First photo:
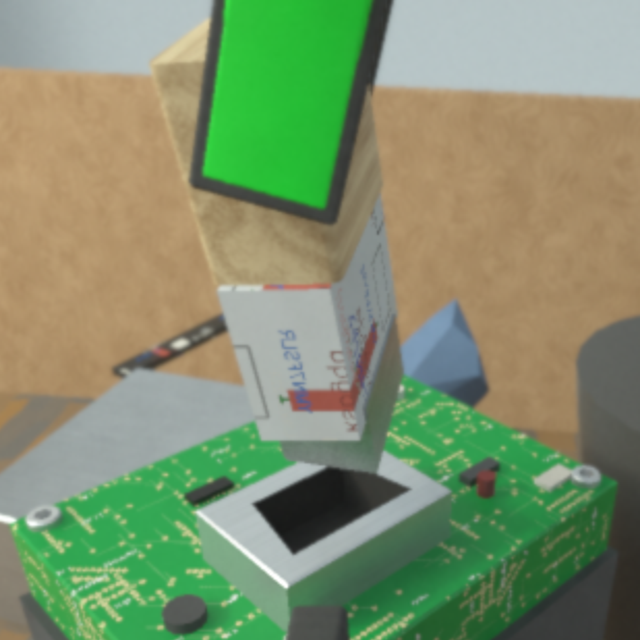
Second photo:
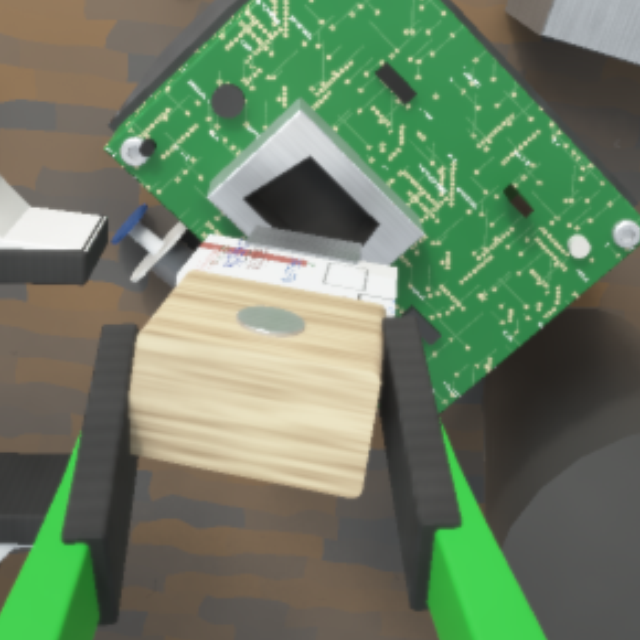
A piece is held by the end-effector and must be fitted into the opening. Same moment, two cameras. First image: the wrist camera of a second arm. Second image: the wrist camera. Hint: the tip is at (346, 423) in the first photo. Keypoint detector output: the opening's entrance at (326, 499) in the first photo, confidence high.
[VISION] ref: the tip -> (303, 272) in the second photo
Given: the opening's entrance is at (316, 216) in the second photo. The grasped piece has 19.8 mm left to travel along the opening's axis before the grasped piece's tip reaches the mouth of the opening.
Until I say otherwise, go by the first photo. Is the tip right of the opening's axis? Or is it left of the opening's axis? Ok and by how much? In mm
Right, 4.5 mm
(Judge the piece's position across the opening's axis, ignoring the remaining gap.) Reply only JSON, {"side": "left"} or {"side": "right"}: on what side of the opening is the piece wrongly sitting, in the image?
{"side": "right"}
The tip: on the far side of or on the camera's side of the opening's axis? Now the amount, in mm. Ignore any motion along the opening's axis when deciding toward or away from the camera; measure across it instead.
Camera's side, 3.7 mm
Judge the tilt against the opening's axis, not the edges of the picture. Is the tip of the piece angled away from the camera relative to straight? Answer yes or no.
yes
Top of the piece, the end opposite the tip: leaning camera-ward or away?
Camera-ward
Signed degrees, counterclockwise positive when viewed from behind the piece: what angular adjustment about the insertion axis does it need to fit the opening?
-38
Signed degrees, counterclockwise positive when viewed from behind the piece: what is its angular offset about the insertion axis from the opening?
+38
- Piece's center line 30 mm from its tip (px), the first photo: (316, 276)
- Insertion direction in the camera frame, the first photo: [-0.03, 0.85, 0.53]
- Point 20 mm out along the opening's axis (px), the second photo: (318, 250)
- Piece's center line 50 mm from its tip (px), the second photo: (267, 366)
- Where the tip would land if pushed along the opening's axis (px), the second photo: (302, 237)
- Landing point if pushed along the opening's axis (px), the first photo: (350, 509)
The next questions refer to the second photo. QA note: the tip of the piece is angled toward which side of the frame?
Right
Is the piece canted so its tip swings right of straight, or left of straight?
Right
